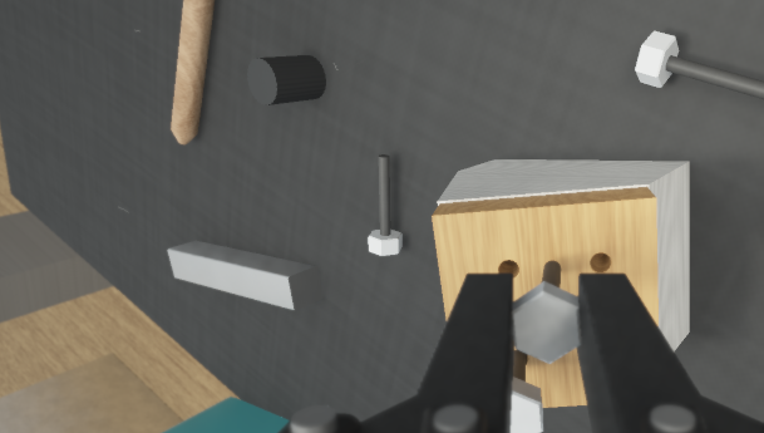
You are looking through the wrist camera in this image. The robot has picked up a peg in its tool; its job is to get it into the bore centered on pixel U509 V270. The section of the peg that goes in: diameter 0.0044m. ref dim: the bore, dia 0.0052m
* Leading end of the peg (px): [552, 269]
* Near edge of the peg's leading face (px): [552, 260]
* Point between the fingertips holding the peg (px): [545, 313]
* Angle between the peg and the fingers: 4°
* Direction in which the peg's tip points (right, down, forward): [0.07, -0.27, 0.96]
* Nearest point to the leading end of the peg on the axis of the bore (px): [508, 273]
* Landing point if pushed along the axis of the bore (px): [552, 265]
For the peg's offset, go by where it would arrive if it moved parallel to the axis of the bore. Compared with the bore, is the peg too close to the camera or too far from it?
Too close
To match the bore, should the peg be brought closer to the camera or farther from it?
Farther
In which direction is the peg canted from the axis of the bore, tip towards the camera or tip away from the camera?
Away
